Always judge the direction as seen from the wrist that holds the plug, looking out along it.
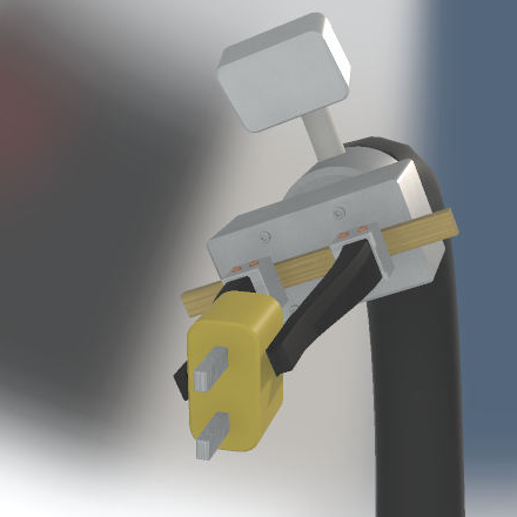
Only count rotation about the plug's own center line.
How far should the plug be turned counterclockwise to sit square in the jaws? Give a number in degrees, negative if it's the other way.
-23
